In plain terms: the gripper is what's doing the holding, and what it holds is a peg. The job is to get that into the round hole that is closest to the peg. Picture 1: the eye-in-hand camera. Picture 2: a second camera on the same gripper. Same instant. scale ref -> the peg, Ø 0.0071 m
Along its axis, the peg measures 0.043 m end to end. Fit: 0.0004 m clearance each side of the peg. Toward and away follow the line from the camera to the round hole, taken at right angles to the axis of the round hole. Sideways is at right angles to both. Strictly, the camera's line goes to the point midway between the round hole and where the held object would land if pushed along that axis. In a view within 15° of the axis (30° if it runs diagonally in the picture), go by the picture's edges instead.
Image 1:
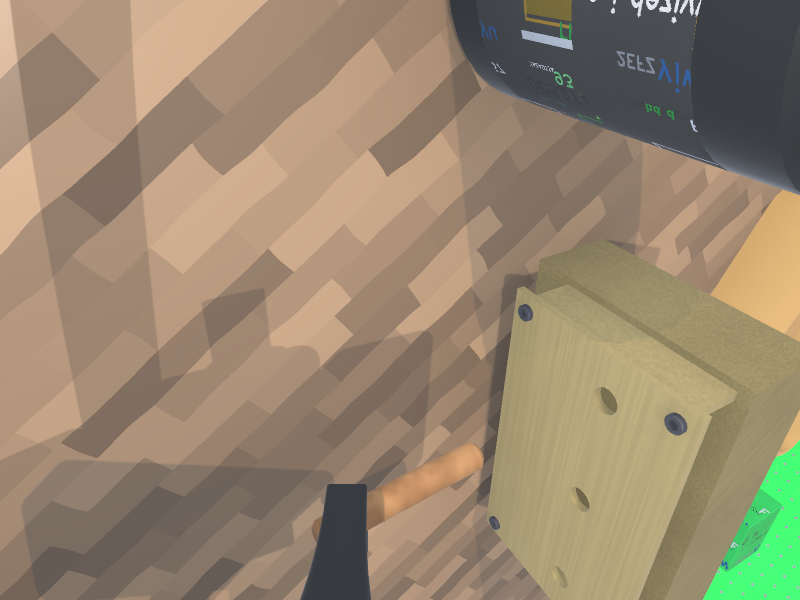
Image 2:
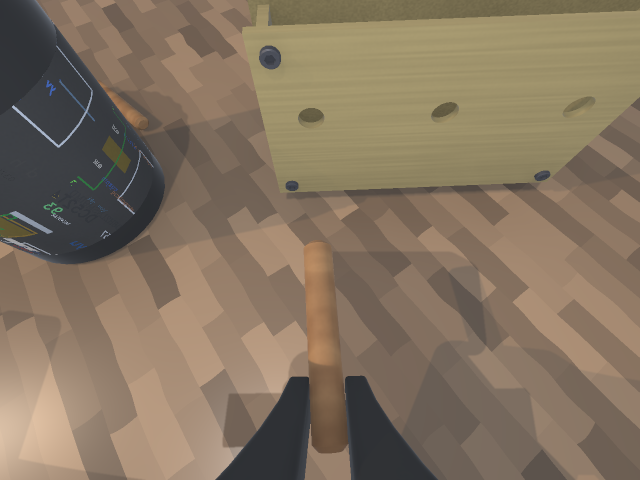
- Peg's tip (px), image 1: (477, 453)
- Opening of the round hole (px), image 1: (605, 401)
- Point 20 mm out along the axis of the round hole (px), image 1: (548, 427)
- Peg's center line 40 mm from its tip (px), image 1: (330, 530)
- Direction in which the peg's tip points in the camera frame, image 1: [0.86, -0.31, 0.41]
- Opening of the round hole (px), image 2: (311, 118)
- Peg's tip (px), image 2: (317, 244)
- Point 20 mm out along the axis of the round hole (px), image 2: (313, 172)
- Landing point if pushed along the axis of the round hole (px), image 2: (312, 123)
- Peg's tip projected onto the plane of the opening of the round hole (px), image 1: (599, 397)
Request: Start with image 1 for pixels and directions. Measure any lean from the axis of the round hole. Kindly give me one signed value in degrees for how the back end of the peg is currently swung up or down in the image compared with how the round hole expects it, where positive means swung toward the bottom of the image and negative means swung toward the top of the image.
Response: +3°
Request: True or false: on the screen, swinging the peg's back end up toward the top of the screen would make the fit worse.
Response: False
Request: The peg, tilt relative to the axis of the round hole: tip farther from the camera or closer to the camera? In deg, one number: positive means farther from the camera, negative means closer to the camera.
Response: 0
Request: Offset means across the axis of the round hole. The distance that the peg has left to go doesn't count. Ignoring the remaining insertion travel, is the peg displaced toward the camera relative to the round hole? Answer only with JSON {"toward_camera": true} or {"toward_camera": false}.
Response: {"toward_camera": false}
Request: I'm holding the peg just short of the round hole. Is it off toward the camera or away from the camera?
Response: It's off away from the camera.
